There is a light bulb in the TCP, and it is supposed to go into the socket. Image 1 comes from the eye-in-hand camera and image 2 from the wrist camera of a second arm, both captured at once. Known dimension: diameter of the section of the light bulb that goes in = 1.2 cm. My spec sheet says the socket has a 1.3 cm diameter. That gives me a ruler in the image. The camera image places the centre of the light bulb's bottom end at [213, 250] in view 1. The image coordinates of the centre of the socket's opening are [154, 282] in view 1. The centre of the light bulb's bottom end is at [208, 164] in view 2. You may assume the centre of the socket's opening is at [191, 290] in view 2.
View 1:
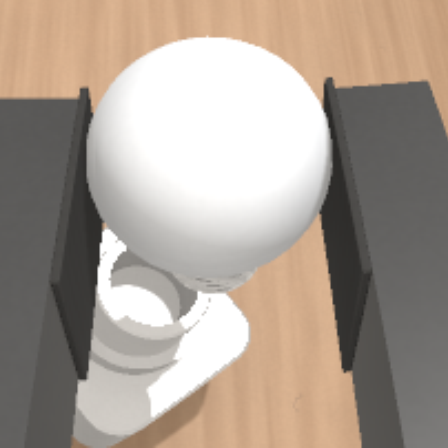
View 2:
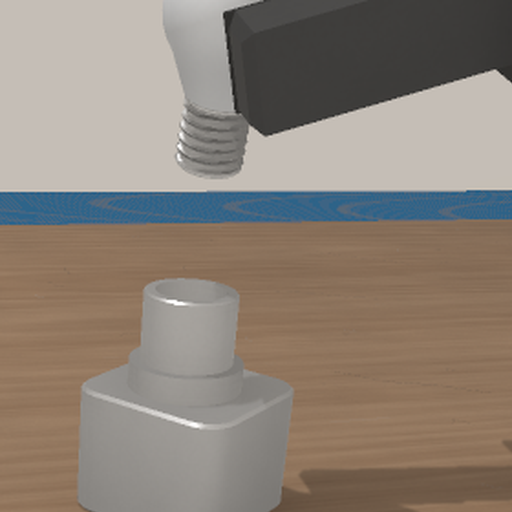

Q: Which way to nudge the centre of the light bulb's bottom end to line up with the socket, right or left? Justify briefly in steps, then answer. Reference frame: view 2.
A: Leading end at [208, 164], socket at [191, 290]
Gap along the axis ≈ 21.4 mm
Pushed straight in, it lands at [198, 285]
Its miss has a component of 6.1 px right
Scale that way ≈ 5.58 px/mm
Offset = 6.1 / 5.58 = 1.1 mm
Answer: Left
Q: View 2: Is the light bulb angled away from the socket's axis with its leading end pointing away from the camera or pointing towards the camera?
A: Away
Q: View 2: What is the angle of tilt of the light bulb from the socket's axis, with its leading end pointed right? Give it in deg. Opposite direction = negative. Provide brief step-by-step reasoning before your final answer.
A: Leading end at [208, 164]
20 mm back along its center line: [228, 48]
If it were straight, that would be at [218, 40]
The difference has a component of 10.3 px right
At about 6.13 px/mm, that's 10.3 / 6.13 = 1.7 mm
Its rear end leans asin(1.7 / 20) = 5° that way, so its leading end points left
Answer: -5
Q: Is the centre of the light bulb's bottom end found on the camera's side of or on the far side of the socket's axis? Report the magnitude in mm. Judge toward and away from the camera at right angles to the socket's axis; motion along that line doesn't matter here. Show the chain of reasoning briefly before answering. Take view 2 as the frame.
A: View 2: leading end at [208, 164], socket at [191, 290]
View 1: leading end at [213, 250], socket at [154, 282]
Let g be the gap along the axis, d the offset away from view 2's camera, and s the offset to the right in view 2
s ≈ 1.1 mm
In view 2 it looks 21.5 mm out along the axis: 0.97 g + 0.26 d = 21.5
In view 1 it looks 3.6 mm across the axis (right is positive): 0.98 d + 0.22 s = 3.6
Solving: g = 21.2 mm, d = 3.4 mm
Answer: 3.4 mm to the far side
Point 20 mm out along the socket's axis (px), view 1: [187, 236]
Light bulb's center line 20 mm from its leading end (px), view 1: [210, 183]
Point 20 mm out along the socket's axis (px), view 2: [200, 175]
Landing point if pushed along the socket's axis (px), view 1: [174, 298]
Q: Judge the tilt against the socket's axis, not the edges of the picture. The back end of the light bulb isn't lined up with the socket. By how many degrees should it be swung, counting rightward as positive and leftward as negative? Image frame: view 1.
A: +16°
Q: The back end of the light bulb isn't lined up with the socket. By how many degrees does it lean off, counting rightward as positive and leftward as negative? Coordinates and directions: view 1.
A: -16°
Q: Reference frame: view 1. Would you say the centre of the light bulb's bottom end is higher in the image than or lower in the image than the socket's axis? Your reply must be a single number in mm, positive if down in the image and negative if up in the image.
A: 2.2
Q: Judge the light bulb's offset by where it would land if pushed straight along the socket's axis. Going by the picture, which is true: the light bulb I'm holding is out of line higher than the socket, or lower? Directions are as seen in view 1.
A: lower
